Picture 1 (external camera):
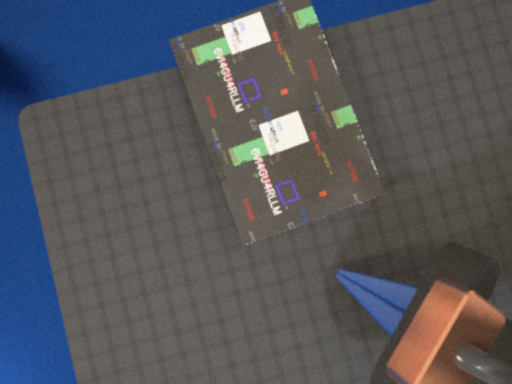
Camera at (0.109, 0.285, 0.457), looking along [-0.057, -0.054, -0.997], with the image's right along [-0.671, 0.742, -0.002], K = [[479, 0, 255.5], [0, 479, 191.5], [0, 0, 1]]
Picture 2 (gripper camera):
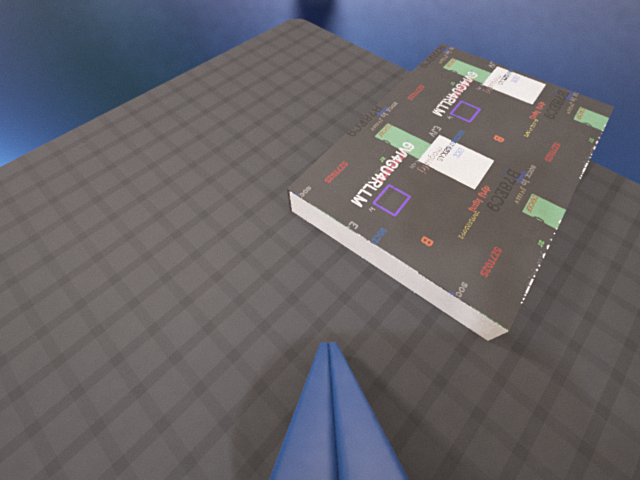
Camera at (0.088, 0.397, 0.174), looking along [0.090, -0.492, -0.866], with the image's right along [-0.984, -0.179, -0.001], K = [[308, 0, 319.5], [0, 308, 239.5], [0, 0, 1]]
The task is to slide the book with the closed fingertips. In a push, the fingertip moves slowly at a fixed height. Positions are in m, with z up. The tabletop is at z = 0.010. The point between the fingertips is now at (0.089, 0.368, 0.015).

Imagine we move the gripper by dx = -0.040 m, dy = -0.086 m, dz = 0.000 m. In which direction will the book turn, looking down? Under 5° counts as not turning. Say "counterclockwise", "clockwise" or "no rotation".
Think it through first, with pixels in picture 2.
The push goes from (328, 350) to (415, 220).
In picture 2, it goes mostly up.
The center of mass is at (459, 156). Projected to the push's height, it's at (455, 162).
The push's line passes through the center of mass.
Pushing up, through the center of mass, slides it with almost no turn.
Answer: no rotation
